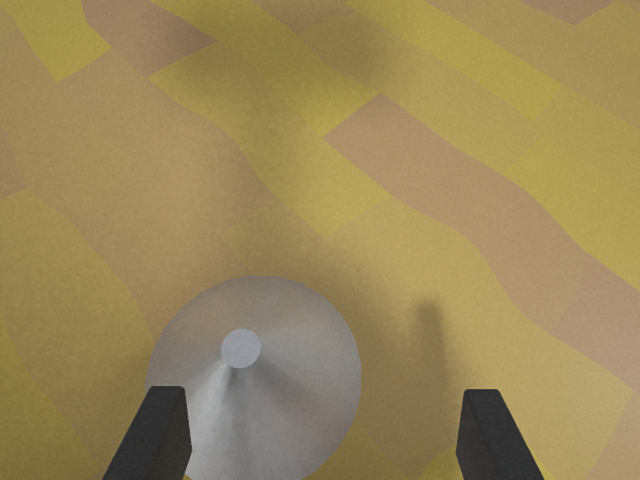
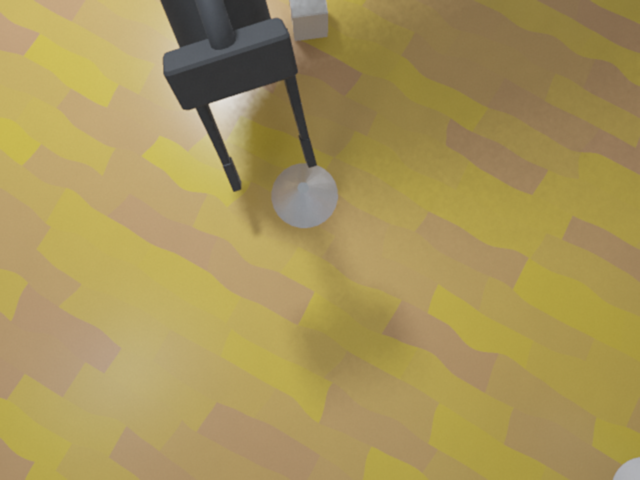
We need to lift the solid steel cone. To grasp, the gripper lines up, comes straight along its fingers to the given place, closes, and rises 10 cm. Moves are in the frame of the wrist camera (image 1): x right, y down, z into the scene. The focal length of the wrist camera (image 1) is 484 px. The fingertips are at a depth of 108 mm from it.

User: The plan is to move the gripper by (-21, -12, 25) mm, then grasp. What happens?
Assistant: It slips out of the fingers as they lift.

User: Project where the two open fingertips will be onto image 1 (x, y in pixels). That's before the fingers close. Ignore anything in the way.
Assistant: (136, 344) and (355, 346)
